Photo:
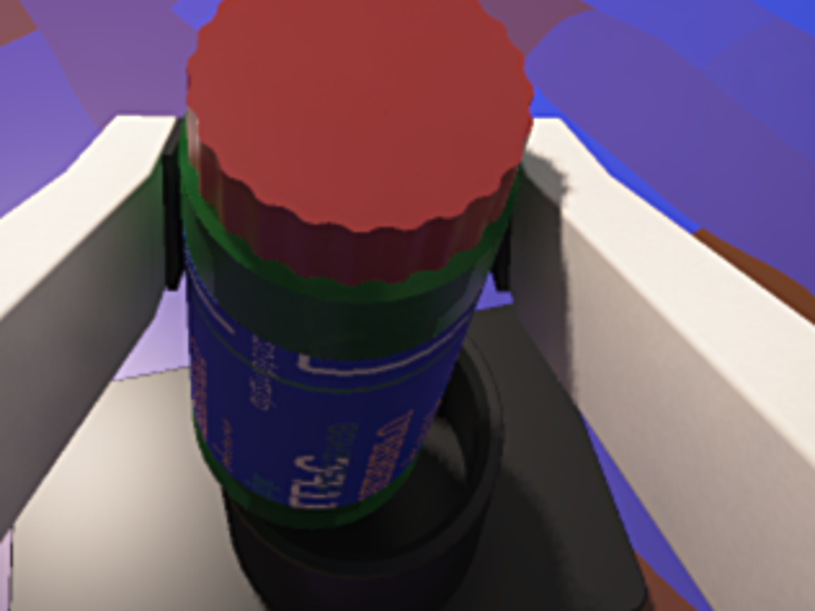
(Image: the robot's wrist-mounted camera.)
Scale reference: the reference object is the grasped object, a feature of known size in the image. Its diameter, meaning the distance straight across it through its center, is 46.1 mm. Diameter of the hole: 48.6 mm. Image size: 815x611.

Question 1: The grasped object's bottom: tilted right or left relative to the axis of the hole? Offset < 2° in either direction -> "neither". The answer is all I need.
Left
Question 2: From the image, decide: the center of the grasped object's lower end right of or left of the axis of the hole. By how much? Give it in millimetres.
Left, 9.3 mm
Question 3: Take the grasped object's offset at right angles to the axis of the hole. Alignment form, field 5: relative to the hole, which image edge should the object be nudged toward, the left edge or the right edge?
Right edge
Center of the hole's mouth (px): (357, 413)
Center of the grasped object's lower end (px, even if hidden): (310, 403)
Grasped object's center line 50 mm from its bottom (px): (330, 277)
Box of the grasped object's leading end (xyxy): [202, 302, 415, 520]
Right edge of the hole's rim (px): (480, 413)
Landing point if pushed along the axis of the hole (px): (310, 407)
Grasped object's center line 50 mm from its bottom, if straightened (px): (305, 266)
